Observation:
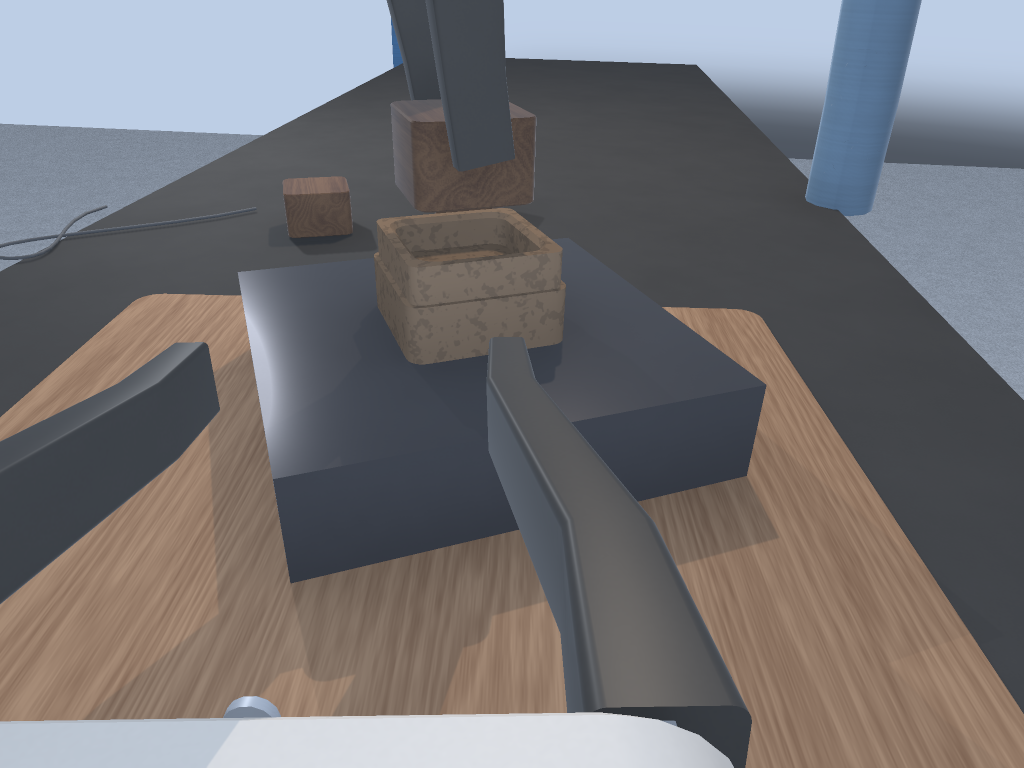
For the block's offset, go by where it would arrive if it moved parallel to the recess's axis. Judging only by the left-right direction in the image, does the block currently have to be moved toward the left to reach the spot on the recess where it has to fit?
No

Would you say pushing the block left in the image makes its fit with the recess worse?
Yes
